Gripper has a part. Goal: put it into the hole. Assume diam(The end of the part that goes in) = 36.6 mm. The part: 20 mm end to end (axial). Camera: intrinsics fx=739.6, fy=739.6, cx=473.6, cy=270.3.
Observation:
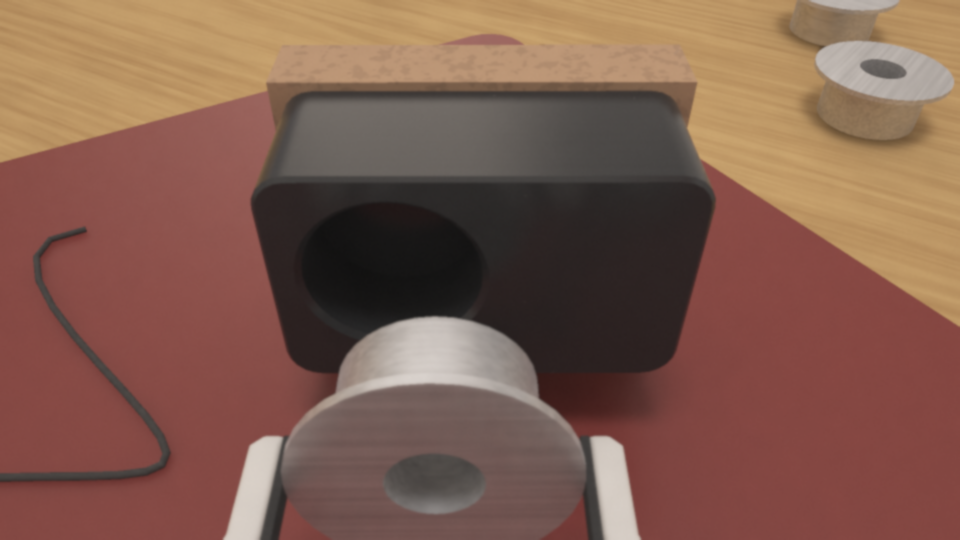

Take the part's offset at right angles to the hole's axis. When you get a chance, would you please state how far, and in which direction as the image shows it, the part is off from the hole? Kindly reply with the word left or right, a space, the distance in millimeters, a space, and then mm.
right 10.5 mm
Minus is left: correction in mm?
-10.5 mm
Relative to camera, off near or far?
Far
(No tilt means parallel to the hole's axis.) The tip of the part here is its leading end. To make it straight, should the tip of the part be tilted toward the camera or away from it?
The tip should be tilted 2° toward the camera.
